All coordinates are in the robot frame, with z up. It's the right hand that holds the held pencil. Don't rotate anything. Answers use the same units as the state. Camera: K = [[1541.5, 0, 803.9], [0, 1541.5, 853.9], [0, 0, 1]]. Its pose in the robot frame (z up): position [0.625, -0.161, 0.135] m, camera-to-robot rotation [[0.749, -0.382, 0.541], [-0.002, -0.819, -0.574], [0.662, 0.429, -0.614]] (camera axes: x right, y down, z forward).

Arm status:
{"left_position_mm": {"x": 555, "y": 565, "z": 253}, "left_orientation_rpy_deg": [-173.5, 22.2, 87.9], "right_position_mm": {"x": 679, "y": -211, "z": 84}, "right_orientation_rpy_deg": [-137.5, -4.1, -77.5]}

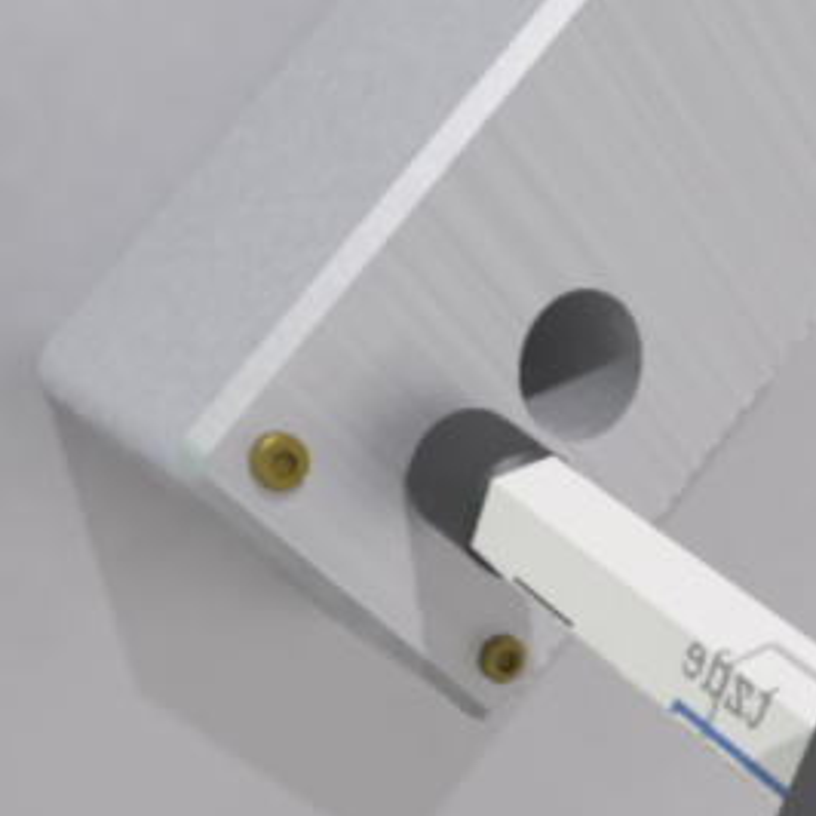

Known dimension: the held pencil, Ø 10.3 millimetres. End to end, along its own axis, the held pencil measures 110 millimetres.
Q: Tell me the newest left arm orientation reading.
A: [-173.5, 22.2, 87.9]
